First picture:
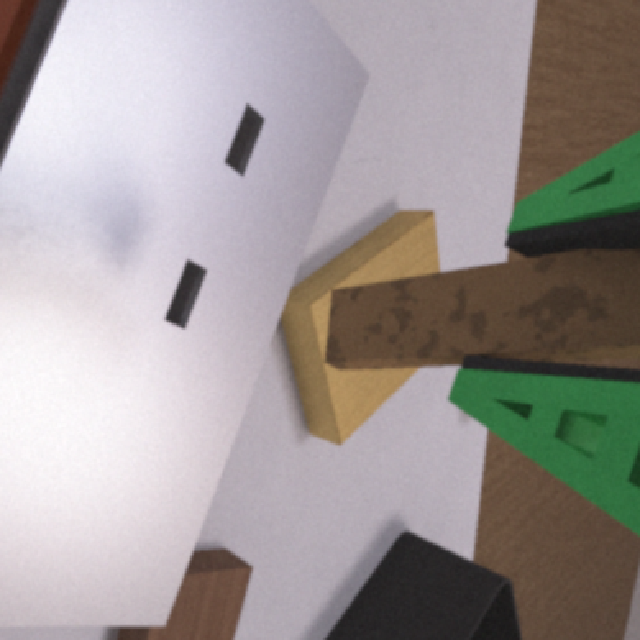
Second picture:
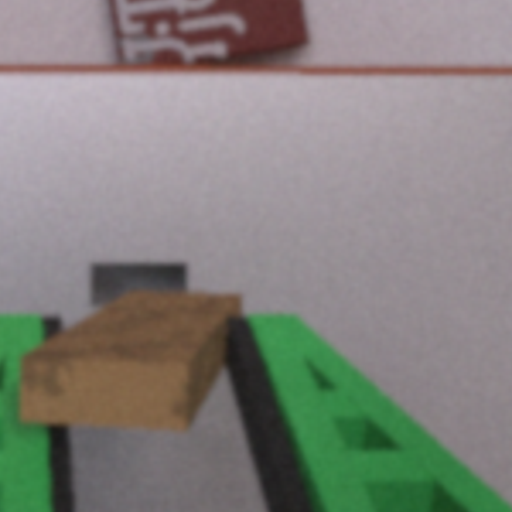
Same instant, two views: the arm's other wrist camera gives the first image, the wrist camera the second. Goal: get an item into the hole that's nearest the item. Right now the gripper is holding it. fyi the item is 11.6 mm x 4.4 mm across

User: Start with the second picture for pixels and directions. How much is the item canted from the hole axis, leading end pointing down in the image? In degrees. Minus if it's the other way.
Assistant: 1
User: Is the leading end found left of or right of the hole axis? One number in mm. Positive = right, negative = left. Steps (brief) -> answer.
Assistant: Leading end at (186, 313), hole at (139, 284)
Gap along the axis ≈ 35.7 mm
Pushed straight in, it lands at (147, 277)
Its miss has a component of 7.6 px right
Scale that way ≈ 7.31 px/mm
Offset = 7.6 / 7.31 = 1.0 mm
Answer: 1.0
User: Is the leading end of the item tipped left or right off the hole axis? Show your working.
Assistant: Leading end at (186, 313)
30 mm back along its center line: (138, 358)
If it were straight, that would be at (242, 364)
The difference has a component of 101.5 px left
At about 12.45 px/mm, that's 101.5 / 12.45 = 8.2 mm
Its tail end leans asin(8.2 / 30) = 16° that way, so its leading end points right
Answer: right
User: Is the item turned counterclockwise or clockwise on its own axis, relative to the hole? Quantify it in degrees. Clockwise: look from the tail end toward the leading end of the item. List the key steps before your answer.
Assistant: Across its leading end, its midline runs from (186, 292) to (186, 334)
Matched to the hole, that would run from (186, 292) to (186, 334)
So it's rolled about 0°
Answer: 0°
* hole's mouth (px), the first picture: (186, 294)
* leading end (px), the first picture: (335, 330)
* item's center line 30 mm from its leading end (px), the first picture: (578, 305)
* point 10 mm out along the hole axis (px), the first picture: (219, 300)
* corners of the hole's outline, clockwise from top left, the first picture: (187, 258), (207, 270), (185, 329), (163, 320)
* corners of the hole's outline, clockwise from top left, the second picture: (91, 262), (187, 262), (187, 307), (91, 306)
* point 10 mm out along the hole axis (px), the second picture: (148, 293)
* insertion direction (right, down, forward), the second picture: [0.00, 0.05, 1.00]
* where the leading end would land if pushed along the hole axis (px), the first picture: (187, 301)
